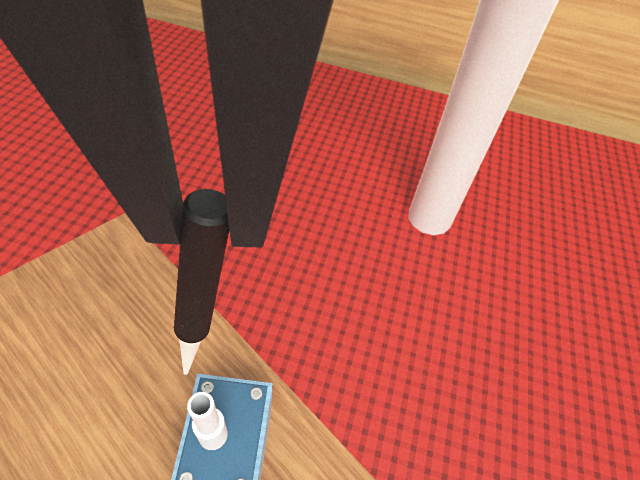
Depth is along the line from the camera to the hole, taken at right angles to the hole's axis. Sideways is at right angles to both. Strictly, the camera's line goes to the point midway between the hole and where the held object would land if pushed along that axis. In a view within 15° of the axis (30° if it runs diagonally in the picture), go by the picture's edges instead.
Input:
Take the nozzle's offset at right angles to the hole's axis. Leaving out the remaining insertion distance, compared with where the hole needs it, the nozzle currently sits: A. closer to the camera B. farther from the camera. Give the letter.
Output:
A
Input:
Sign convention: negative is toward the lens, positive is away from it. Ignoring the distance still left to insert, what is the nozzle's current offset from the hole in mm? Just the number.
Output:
-0.7
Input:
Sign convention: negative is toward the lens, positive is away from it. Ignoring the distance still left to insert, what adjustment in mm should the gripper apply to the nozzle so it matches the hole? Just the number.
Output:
0.7
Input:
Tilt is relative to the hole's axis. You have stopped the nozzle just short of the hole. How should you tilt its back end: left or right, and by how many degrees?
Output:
Left, 11°
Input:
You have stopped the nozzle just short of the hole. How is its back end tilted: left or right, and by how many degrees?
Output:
Right, 11°
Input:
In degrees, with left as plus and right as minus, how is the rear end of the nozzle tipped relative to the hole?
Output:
-11°
